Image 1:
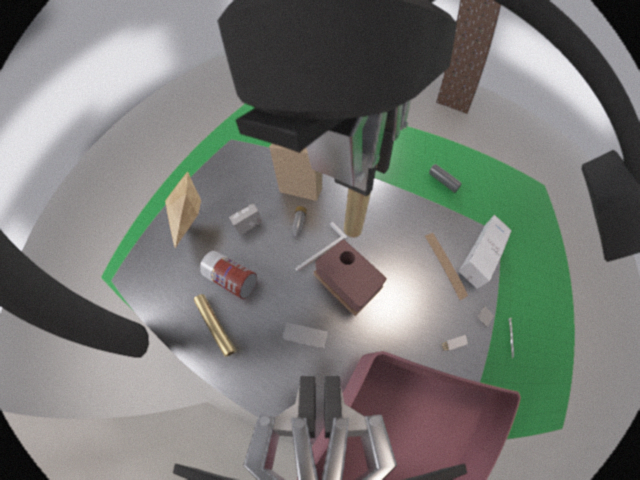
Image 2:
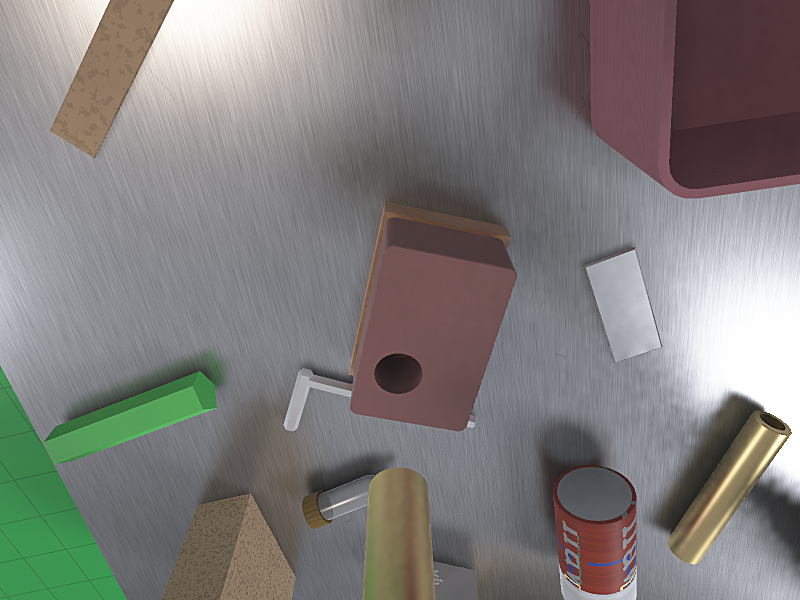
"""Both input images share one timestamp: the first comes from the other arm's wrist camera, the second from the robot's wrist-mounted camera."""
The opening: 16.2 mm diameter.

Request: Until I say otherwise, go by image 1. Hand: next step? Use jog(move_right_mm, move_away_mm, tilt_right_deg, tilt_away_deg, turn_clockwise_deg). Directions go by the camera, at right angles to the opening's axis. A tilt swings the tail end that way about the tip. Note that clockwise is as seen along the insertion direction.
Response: jog(-0.1, 0.0, 0, 0, 0)
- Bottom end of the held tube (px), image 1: [352, 229]
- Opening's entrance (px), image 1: [347, 257]
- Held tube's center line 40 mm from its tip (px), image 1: [358, 197]
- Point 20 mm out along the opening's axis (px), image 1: [349, 248]
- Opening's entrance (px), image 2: [398, 374]
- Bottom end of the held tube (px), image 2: [398, 490]
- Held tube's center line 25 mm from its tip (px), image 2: [398, 573]
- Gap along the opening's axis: 52.7 mm
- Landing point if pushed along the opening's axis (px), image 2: [398, 373]
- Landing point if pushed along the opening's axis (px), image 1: [347, 257]
